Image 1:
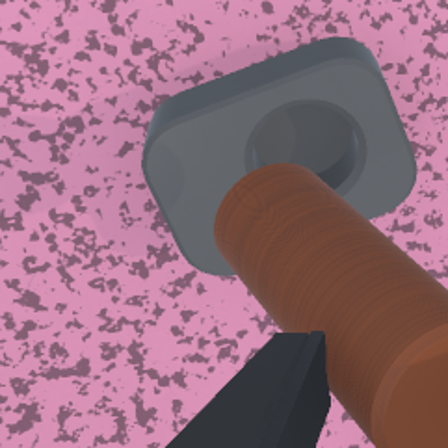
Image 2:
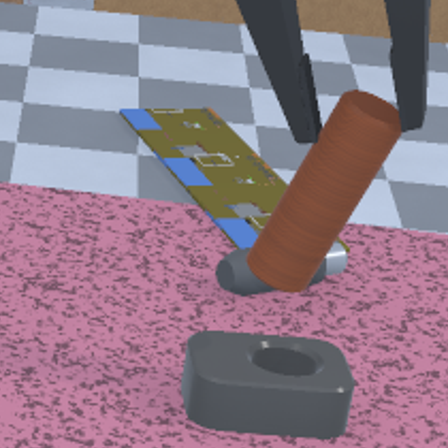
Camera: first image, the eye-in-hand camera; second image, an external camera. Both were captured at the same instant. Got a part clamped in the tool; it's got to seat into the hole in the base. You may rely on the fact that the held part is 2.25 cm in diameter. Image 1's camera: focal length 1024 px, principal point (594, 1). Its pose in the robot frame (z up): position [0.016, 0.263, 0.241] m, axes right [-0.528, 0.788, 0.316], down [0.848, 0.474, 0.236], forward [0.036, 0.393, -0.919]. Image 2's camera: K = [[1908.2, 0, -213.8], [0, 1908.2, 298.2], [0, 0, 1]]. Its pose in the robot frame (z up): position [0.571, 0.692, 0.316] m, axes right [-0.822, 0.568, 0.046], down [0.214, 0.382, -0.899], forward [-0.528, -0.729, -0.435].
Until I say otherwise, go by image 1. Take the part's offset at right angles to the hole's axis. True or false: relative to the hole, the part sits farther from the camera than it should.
False
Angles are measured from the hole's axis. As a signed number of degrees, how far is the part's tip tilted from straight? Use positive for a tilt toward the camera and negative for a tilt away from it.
+2°
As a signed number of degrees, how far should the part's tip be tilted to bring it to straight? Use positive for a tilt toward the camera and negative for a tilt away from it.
-2°
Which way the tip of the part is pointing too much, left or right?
It points too much to the left.
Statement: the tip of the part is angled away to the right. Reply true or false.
false
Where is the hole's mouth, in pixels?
(306, 155)
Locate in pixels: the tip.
(270, 215)
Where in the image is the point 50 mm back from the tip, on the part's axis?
(388, 337)
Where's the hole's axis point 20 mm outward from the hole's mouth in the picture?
(312, 191)
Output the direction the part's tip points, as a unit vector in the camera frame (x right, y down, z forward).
[-0.61, -0.22, 0.76]
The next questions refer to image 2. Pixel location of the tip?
(274, 274)
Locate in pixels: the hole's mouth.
(285, 357)
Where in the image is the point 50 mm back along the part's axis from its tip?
(347, 154)
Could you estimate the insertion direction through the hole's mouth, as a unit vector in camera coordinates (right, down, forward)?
[-0.05, 0.90, 0.43]
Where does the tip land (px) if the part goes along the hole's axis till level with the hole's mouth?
(261, 352)
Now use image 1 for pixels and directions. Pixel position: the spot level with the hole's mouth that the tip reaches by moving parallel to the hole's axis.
(267, 158)
